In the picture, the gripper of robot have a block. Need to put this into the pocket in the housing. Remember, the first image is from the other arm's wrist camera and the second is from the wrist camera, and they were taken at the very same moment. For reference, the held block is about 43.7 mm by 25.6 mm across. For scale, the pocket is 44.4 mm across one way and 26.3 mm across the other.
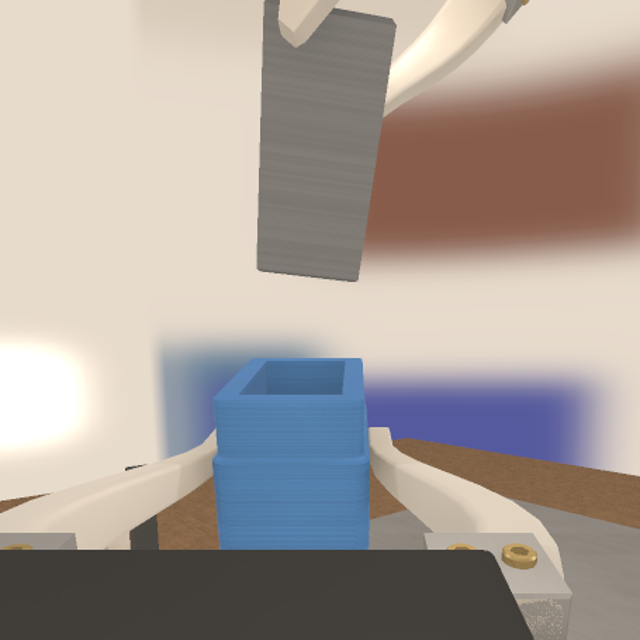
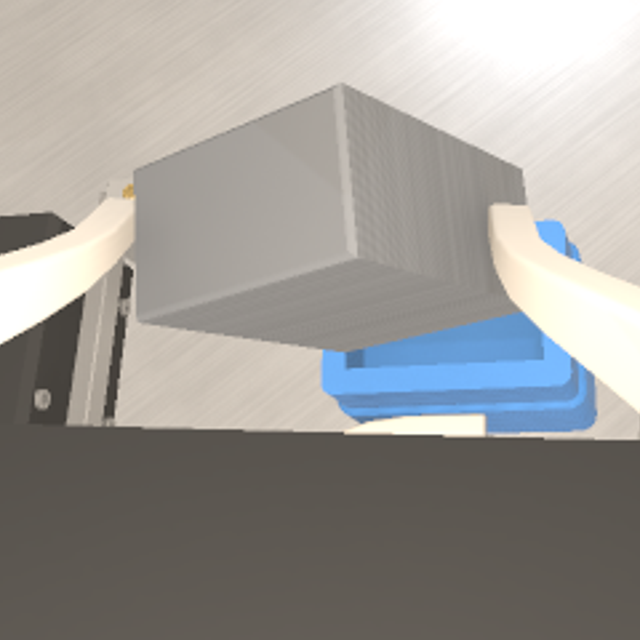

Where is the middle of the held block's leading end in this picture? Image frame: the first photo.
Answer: (309, 247)
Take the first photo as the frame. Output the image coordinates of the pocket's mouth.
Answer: (299, 375)
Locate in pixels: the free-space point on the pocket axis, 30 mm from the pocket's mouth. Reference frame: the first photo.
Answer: (295, 268)
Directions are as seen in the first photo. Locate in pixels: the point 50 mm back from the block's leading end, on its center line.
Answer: (328, 31)
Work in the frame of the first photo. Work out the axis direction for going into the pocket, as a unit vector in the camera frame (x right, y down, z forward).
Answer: [0.00, 0.95, 0.30]
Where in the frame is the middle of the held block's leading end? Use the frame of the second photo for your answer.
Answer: (432, 265)
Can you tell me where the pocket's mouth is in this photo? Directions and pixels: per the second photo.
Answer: (441, 307)
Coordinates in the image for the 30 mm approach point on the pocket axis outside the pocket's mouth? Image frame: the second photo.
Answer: (407, 261)
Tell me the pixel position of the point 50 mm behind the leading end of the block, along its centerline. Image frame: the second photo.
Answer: (249, 213)
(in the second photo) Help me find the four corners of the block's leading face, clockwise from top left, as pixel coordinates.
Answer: (341, 233), (520, 176), (539, 303), (351, 347)
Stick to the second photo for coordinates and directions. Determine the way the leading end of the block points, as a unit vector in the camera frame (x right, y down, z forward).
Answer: [0.60, 0.20, 0.78]
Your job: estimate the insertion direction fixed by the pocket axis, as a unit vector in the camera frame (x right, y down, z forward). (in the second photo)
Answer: [0.29, 0.38, 0.88]
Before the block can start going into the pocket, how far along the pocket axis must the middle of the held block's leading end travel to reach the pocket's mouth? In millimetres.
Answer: 36 mm
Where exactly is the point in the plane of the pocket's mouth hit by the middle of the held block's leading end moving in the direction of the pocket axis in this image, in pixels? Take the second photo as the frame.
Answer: (470, 320)
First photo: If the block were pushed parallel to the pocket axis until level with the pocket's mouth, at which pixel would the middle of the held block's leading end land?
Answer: (312, 370)
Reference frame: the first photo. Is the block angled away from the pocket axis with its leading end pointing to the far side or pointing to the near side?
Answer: Far side
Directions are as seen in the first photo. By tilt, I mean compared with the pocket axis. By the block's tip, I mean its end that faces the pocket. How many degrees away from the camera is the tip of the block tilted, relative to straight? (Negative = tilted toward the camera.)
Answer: 21°
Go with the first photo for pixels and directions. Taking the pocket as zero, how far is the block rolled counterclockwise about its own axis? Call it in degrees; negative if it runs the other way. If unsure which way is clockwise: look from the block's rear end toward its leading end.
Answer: 4
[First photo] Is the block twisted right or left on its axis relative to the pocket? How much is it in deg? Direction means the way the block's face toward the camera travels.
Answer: Right, 4°
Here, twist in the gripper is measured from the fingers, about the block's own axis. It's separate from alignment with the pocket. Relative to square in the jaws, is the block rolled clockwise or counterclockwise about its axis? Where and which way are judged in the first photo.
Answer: Counterclockwise
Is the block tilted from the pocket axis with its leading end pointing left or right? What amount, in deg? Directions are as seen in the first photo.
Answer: Left, 6°
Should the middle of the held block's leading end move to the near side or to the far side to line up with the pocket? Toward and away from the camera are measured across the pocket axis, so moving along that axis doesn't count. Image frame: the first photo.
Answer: Near side
